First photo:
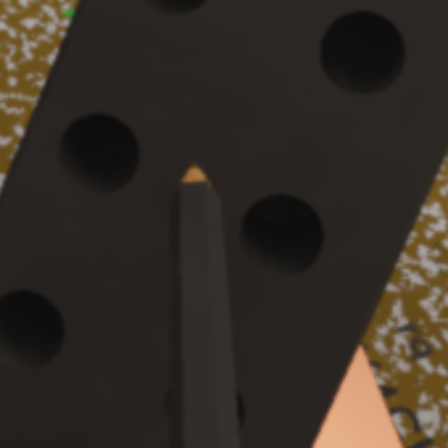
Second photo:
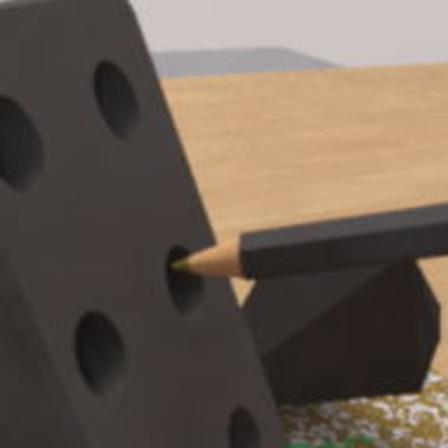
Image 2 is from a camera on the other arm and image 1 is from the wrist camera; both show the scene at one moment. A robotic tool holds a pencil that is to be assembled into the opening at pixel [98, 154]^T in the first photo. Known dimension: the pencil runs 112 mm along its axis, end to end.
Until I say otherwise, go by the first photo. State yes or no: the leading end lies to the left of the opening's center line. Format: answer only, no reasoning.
No
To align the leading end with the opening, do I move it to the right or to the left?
Left
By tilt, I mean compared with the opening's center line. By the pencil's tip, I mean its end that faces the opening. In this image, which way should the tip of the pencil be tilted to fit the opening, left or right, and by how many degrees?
Right, 6 degrees
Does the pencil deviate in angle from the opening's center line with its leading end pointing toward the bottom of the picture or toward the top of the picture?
Up
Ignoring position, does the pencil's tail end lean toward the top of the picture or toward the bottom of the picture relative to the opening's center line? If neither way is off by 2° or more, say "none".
Down
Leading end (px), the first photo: [194, 166]
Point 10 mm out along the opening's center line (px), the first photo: [89, 166]
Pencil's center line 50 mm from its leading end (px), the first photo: [200, 342]
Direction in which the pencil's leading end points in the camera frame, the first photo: [0.00, -0.32, 0.95]
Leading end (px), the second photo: [174, 266]
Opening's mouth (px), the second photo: [101, 354]
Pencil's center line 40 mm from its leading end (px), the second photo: [426, 232]
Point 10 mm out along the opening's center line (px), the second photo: [152, 342]
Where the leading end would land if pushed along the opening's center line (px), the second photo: [129, 281]
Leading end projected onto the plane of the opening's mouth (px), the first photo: [198, 154]
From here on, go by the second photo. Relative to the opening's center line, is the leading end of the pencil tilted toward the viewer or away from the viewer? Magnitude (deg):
Toward, 13°
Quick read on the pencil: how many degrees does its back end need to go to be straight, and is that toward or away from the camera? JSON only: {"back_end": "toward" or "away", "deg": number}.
{"back_end": "toward", "deg": 13}
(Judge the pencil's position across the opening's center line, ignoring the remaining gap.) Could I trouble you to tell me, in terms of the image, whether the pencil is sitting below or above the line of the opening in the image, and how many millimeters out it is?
Above, 10.9 mm
